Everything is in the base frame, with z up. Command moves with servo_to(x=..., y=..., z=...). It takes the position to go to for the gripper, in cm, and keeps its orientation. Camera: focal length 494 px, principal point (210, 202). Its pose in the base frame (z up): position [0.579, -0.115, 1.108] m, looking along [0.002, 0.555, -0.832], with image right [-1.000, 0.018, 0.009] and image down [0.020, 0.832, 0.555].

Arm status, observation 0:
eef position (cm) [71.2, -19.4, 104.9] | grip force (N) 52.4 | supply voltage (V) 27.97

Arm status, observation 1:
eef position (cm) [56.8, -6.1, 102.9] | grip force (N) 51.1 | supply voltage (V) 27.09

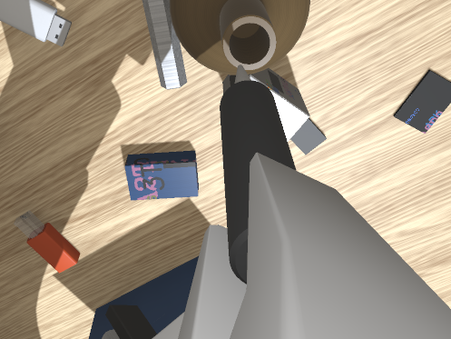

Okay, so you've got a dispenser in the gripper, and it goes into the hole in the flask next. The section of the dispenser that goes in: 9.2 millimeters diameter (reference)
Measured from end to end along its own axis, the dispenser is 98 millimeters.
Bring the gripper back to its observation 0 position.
servo_to(x=71.2, y=-19.4, z=104.9)

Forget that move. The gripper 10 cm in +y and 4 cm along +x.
servo_to(x=60.8, y=3.9, z=102.9)

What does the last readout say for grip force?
51.1 N
